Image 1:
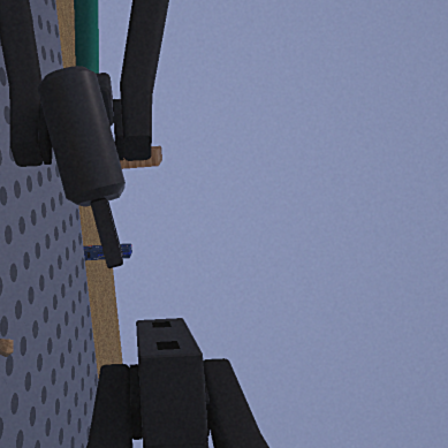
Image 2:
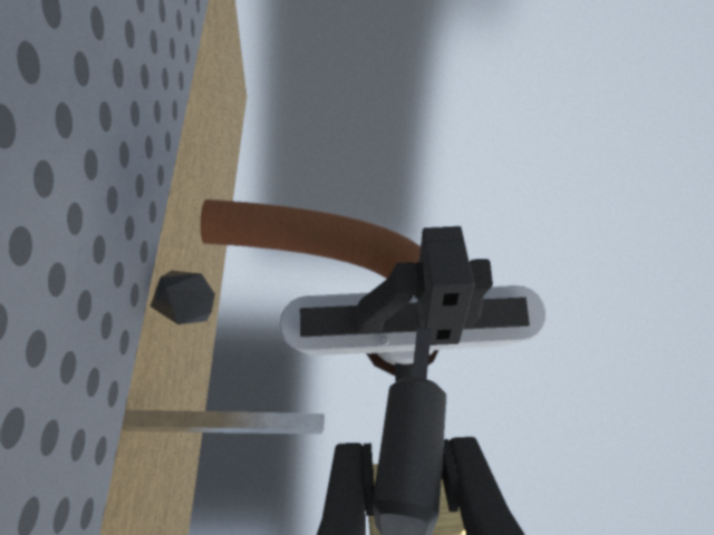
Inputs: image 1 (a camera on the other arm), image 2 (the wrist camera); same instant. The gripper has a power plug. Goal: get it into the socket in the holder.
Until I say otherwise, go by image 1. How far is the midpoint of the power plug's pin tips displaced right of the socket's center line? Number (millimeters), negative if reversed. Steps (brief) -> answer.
Leading end at x=116, y=262, socket at x=164, y=334
Gap along the axis ≈ 17.1 mm
Pushed straight in, it lands at x=119, y=327
Its miss has a component of 44.0 px left
Scale that way ≈ 3.97 px/mm
Offset = 44.0 / 3.97 = 11.1 mm
Final answer: -11.1
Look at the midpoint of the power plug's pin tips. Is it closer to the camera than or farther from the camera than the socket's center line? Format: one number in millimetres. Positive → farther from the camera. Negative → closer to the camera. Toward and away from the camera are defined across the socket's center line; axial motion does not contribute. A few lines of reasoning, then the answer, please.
Image 1: leading end at x=116, y=262, socket at x=164, y=334
Image 2: leading end at x=421, y=351, socket at x=446, y=318
Let g be the gap along the axis, d the offset away from image 1's camera, and s the offset to the right in image 1
s ≈ -11.1 mm
In image 1 it looks 18.7 mm out along the axis: 0.98 g + 0.22 d + 0.01 s = 18.7
In image 2 it looks 8.7 mm out along the axis: 0.86 g - 0.51 d + 0.11 s = 8.7
Solving: g = 17.1 mm, d = 9.4 mm
Final answer: +9.4
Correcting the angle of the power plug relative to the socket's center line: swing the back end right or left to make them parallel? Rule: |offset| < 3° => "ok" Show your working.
Leading end at x=116, y=262
30 mm back along its center line: x=87, y=153
If it were straight, that would be at x=110, y=149
The difference has a component of 22.9 px left
At about 3.72 px/mm, that's 22.9 / 3.72 = 6.2 mm
Its back end leans asin(6.2 / 30) = 12° that way, so its leading end points right
Final answer: Right
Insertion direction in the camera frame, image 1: [0.05, 1.00, -0.07]
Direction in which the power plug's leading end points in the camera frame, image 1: [0.26, 0.96, -0.06]
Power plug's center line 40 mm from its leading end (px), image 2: x=406, y=493
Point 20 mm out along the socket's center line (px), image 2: x=456, y=372
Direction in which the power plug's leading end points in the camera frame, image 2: [0.17, -0.79, 0.59]
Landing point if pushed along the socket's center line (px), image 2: x=415, y=303
